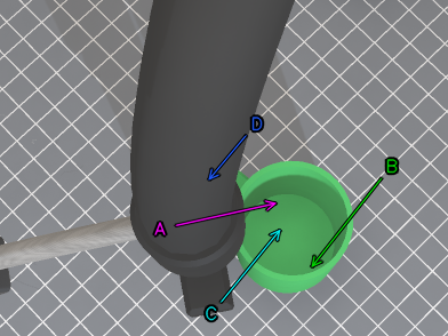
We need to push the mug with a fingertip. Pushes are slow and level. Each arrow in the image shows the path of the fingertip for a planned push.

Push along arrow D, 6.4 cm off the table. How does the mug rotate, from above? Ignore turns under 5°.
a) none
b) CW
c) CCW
c
